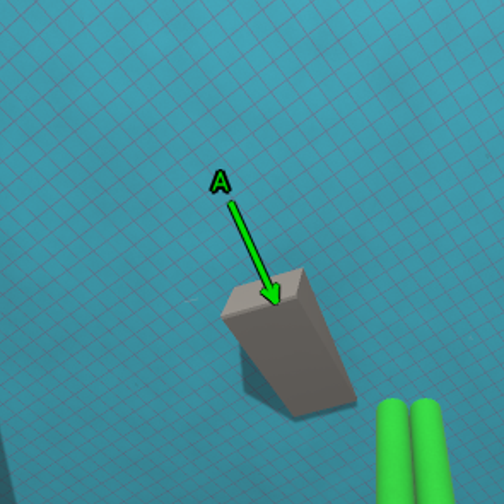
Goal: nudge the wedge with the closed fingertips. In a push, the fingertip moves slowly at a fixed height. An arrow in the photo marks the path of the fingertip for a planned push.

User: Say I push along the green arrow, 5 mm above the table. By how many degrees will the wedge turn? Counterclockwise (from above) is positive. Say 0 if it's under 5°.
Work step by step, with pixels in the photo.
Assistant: The push goes from (231, 203) to (275, 301).
In the photo, it goes mostly down.
The center of mass is at (288, 337). Projected to the push's height, it's at (289, 331).
The push's line passes through the center of mass.
Pushing down, through the center of mass, slides it with almost no turn.
Answer: 0
